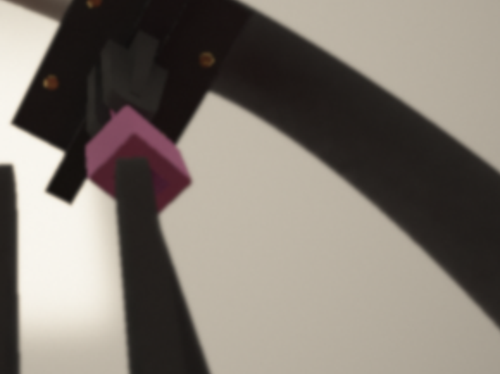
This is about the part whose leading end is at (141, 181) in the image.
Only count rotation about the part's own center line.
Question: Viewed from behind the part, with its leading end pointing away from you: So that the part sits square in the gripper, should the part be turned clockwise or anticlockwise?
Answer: Clockwise
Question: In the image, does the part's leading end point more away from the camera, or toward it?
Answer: Toward
